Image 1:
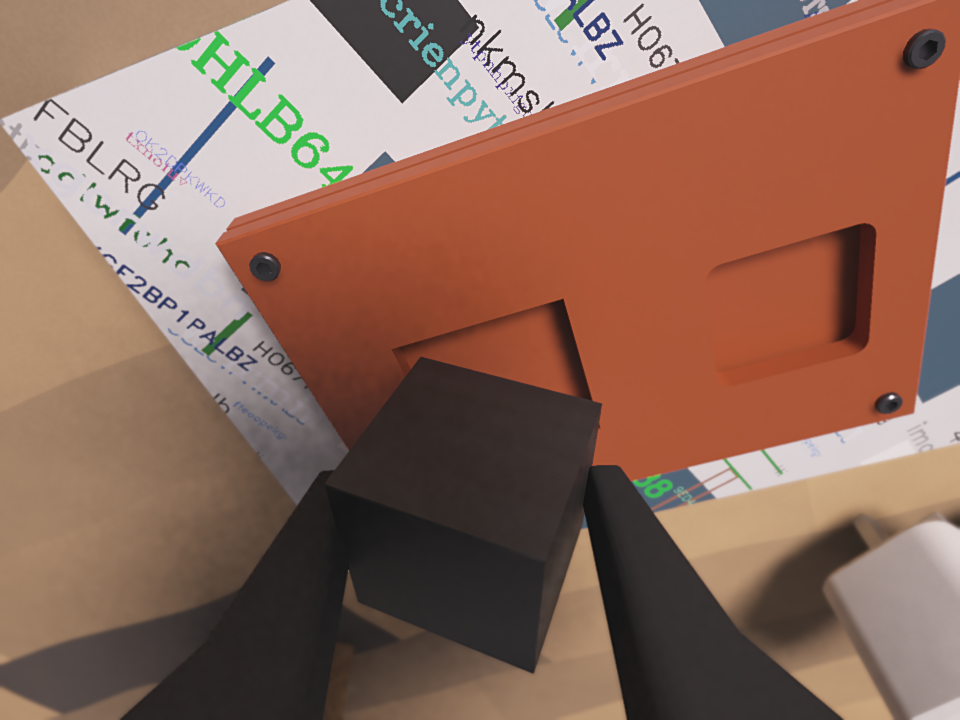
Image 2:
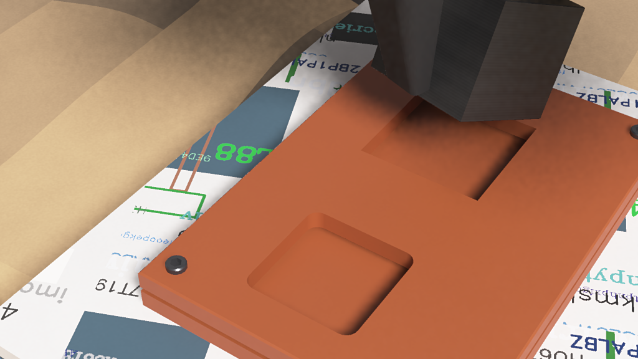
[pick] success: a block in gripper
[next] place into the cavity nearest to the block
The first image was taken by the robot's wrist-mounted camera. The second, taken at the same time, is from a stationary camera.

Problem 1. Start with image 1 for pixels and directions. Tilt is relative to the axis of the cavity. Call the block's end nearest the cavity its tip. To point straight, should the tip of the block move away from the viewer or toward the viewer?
away

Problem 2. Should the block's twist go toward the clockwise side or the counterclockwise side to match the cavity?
counterclockwise

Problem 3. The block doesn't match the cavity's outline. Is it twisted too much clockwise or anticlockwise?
clockwise

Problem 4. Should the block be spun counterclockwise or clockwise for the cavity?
Counterclockwise

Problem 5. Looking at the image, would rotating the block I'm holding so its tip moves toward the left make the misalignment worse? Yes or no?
No

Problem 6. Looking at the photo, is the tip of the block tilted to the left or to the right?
To the right.

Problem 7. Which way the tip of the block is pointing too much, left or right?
It points too much to the right.
